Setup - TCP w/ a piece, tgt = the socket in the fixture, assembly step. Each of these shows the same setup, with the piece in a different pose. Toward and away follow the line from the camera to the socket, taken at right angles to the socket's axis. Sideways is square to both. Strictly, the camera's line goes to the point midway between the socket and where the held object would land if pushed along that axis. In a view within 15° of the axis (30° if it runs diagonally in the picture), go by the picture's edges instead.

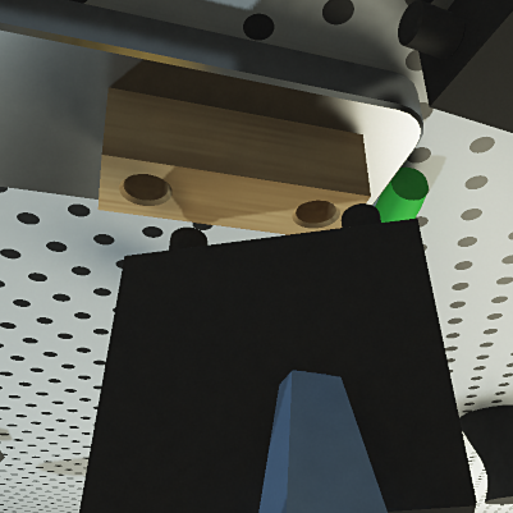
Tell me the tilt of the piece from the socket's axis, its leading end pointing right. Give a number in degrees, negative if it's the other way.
+2
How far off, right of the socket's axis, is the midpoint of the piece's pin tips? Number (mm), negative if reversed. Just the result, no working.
+8.7
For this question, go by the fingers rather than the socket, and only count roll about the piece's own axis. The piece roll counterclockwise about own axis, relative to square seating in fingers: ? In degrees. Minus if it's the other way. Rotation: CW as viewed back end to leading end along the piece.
+27
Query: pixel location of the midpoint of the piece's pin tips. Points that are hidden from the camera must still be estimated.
(273,227)
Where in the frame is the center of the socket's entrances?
(234,203)
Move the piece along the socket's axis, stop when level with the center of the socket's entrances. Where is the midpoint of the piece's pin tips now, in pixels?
(272,209)
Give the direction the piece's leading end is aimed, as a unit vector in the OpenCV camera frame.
[-0.01, -0.81, 0.59]

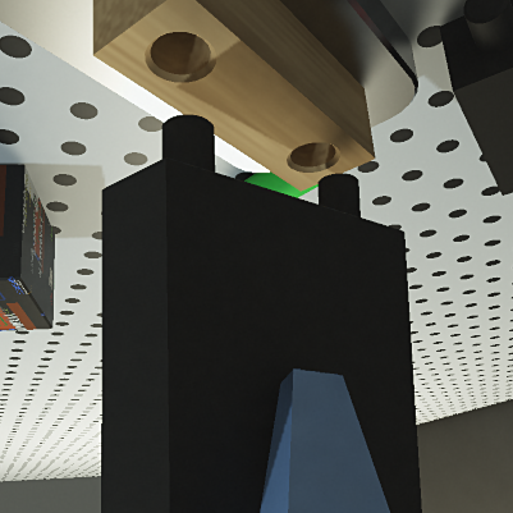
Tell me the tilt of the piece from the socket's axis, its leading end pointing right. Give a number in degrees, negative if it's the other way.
+4
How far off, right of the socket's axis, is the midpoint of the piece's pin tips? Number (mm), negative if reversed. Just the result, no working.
+2.2
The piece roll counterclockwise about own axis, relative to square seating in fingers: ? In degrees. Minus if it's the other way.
-27
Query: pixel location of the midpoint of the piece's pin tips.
(272,155)
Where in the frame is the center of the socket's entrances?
(256,115)
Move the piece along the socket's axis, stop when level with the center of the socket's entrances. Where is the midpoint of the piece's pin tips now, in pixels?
(269,126)
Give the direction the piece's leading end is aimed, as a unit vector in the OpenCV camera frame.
[-0.03, -0.99, 0.13]

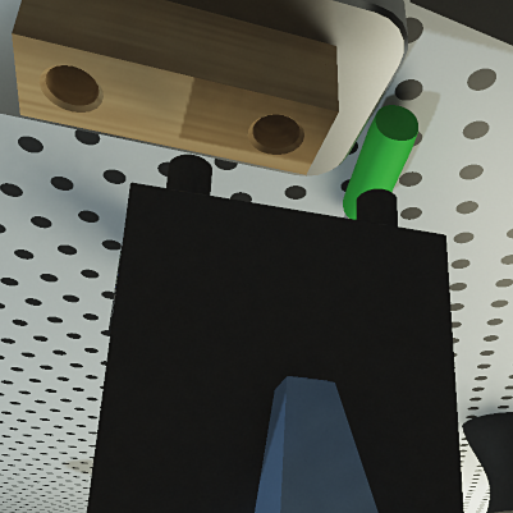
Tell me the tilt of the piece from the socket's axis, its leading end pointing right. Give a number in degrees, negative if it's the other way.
0
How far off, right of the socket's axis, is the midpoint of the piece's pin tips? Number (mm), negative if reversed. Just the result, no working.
+22.5
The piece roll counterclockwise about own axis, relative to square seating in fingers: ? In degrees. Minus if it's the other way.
+2
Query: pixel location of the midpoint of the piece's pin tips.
(287,182)
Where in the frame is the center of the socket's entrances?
(178,113)
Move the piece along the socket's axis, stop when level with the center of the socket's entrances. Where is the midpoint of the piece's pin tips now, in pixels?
(287,156)
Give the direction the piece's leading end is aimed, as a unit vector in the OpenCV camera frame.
[0.04, -0.94, 0.34]

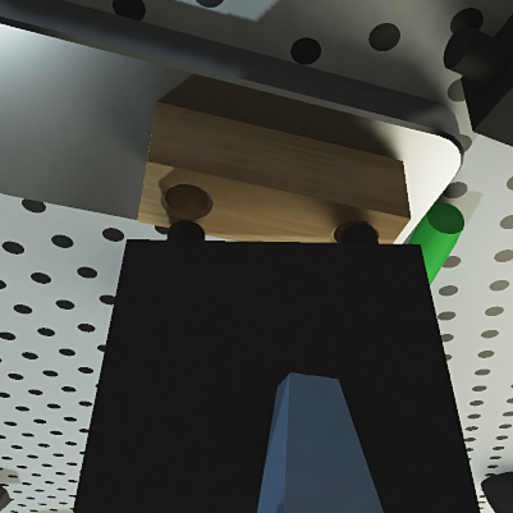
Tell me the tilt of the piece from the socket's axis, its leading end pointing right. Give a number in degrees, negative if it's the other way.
-1
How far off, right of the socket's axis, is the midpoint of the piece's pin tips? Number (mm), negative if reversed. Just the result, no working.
-0.1
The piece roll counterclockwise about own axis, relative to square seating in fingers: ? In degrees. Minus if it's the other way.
+15
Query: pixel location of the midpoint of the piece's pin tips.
(272,234)
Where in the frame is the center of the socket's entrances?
(273,220)
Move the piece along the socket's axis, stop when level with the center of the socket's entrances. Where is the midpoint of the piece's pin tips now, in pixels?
(272,231)
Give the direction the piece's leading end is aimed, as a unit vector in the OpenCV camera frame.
[-0.01, -0.78, 0.62]

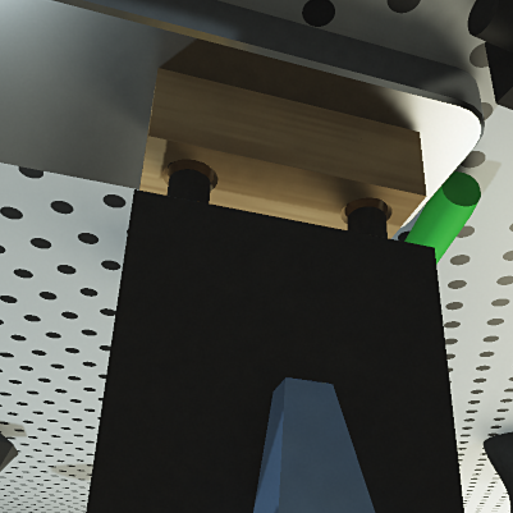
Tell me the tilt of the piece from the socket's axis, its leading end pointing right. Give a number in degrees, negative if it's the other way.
0
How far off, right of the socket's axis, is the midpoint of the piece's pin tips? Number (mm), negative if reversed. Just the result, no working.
0.0
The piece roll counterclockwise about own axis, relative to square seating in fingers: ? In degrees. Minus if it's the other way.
0
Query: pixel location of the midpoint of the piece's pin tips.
(281,199)
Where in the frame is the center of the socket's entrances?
(281,196)
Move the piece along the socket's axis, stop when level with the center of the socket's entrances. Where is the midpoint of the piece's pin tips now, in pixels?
(281,196)
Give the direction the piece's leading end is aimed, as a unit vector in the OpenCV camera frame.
[0.02, -0.90, 0.44]

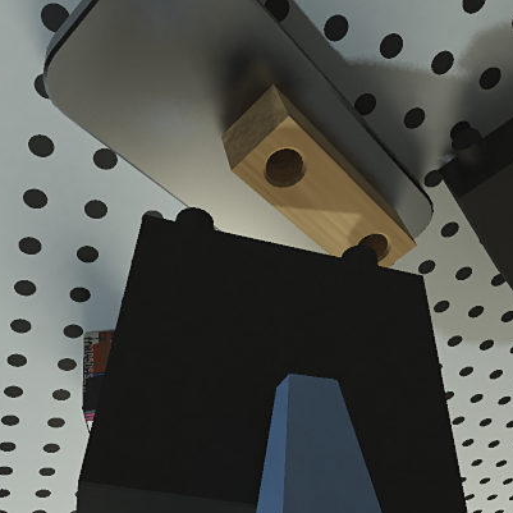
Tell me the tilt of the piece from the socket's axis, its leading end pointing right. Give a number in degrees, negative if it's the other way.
+14
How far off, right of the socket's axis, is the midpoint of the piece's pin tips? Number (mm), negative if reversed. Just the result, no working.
-14.9
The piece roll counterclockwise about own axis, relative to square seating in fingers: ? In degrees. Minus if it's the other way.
+2
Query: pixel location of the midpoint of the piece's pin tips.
(279,239)
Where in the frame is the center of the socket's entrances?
(332,211)
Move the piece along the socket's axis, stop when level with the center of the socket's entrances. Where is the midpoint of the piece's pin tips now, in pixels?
(262,191)
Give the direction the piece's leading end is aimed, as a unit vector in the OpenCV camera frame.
[0.02, -0.76, 0.65]
